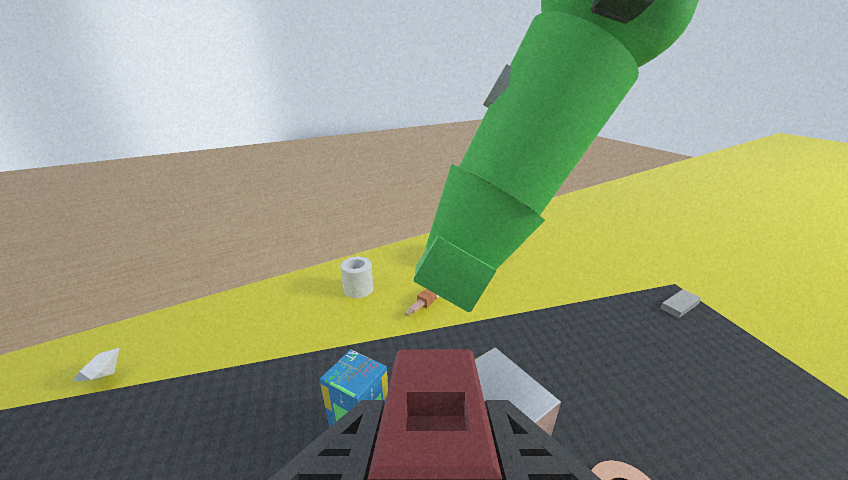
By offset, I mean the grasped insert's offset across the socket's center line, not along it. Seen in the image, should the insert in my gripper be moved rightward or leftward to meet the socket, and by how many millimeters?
Leftward, 0.7 mm

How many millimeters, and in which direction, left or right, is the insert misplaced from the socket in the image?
0.7 mm, right

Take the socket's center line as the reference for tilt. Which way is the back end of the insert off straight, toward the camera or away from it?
Away from the camera, by 2.5°.

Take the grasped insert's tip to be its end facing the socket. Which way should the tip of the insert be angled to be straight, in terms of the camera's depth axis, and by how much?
Away from the camera, 2.5°

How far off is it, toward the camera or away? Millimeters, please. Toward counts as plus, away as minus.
-2.0 mm

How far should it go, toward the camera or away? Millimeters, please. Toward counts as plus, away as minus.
+2.0 mm

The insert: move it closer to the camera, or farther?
Closer

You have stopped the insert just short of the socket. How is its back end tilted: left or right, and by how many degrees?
Right, 30.4°

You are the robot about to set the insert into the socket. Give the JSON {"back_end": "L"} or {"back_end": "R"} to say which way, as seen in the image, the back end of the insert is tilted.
{"back_end": "R"}
